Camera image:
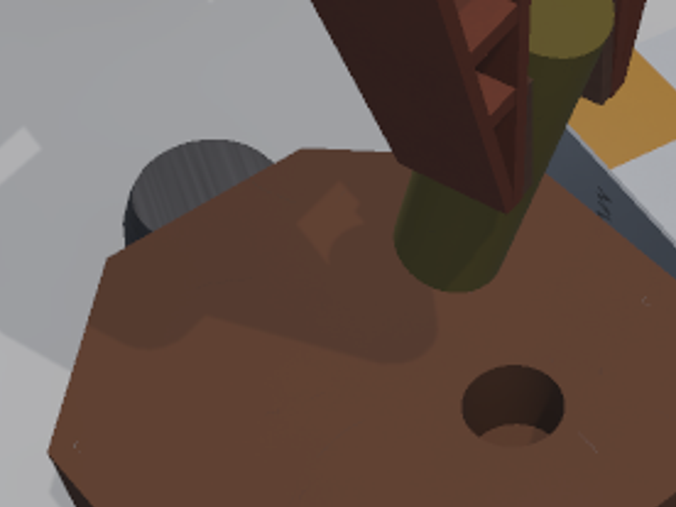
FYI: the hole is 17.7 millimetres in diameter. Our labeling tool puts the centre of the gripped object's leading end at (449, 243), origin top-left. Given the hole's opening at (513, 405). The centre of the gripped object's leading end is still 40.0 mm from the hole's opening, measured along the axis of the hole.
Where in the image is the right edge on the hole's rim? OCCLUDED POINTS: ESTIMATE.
(564, 402)
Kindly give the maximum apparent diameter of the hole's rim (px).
103 px
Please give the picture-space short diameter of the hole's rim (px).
82 px
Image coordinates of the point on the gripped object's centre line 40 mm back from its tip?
(520, 61)
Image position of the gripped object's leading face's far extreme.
(449, 195)
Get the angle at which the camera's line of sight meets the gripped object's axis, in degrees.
35°
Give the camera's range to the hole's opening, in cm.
24.5 cm
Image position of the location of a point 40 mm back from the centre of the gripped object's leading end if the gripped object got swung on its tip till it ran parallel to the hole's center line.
(428, 6)
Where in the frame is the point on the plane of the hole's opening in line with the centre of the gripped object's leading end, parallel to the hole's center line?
(464, 412)
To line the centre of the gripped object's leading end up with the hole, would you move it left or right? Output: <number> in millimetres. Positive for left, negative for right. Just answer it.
-8.4
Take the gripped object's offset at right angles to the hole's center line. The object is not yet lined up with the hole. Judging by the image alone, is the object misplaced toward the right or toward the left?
Toward the left
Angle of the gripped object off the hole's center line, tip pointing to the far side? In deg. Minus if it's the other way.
12
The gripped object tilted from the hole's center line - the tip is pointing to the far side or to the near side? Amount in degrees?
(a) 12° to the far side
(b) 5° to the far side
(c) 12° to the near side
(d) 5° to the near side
a
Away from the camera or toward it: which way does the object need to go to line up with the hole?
away
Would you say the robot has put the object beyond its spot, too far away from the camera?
No
